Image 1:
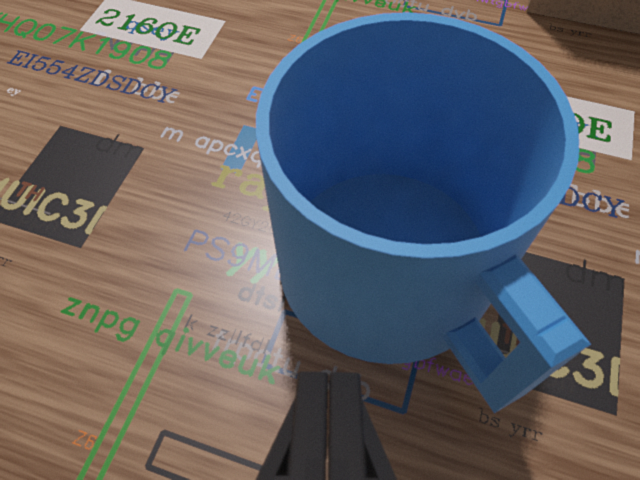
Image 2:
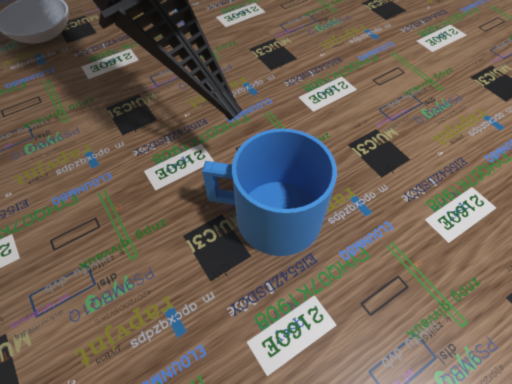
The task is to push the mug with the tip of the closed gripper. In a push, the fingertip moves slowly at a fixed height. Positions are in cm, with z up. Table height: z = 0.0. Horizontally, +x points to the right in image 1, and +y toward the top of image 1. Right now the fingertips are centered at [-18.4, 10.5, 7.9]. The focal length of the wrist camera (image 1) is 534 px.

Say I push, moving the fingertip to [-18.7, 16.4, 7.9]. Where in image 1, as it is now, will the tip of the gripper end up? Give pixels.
[317, 167]

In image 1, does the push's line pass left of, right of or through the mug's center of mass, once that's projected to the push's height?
Left of it

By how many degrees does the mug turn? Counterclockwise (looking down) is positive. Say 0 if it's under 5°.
-21

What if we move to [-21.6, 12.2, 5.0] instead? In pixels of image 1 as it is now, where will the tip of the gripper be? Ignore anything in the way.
[212, 355]

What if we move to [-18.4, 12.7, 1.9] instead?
[327, 370]
